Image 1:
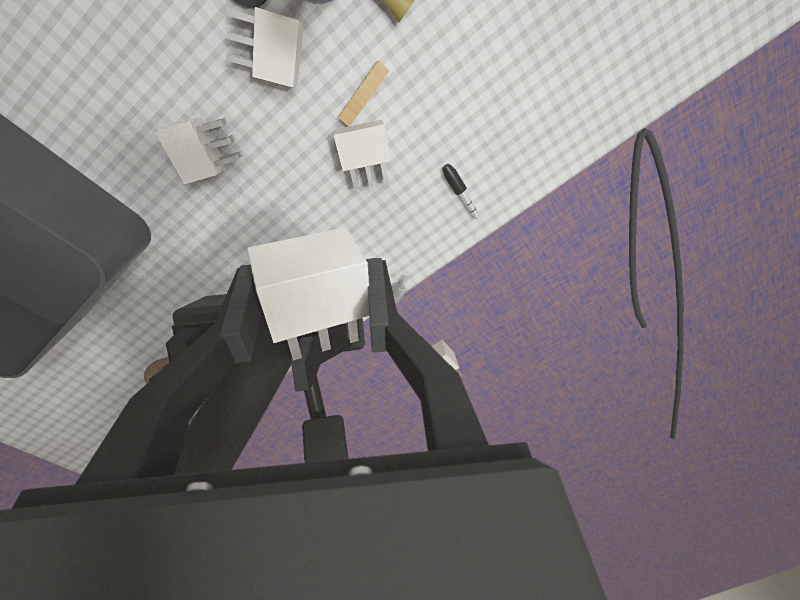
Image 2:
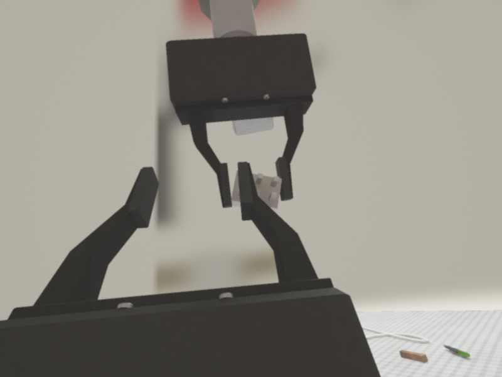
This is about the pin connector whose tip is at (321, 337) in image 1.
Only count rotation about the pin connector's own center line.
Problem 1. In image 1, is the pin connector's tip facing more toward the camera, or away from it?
Away
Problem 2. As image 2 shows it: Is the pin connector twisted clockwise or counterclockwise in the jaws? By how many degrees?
Clockwise, 17°
